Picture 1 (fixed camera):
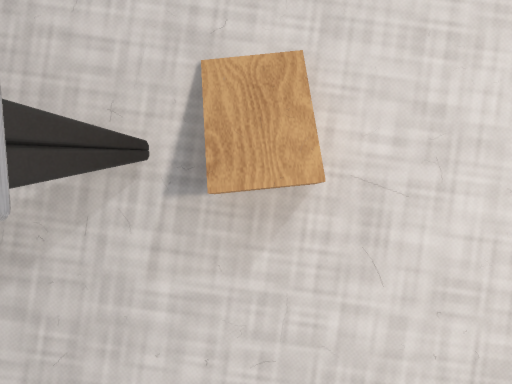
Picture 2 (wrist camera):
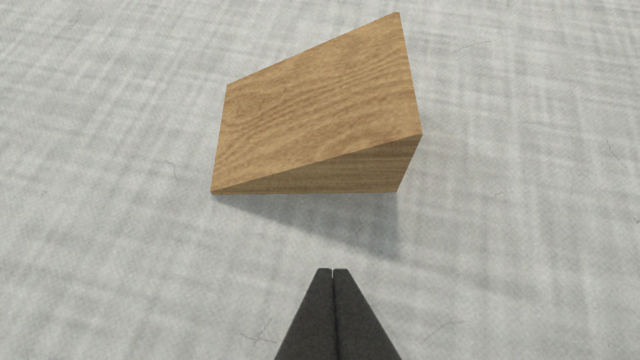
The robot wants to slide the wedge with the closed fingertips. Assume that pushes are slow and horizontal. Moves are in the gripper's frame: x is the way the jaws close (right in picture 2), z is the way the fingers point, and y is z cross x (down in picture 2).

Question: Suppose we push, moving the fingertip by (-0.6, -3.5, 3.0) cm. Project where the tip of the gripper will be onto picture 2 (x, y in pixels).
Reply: (316, 160)

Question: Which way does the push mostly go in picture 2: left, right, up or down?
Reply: up

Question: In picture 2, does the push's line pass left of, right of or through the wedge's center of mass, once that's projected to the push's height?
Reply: Left of it

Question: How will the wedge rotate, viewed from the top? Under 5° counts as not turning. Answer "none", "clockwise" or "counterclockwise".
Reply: clockwise
